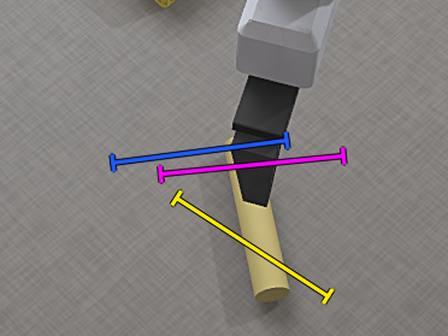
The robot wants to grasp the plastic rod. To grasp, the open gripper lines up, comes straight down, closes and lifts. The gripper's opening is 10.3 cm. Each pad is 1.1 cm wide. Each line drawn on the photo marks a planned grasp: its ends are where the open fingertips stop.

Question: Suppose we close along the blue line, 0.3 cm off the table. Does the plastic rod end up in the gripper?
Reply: No.
